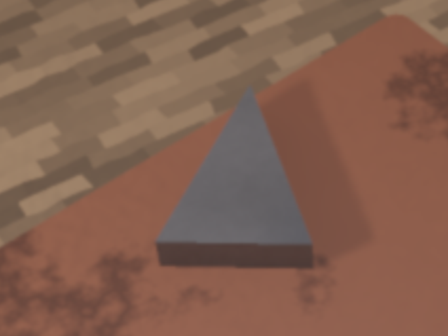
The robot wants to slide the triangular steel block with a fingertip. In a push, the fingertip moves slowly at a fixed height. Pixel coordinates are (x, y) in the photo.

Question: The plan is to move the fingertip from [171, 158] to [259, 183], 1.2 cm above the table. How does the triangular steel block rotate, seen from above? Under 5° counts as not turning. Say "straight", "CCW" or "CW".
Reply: CW
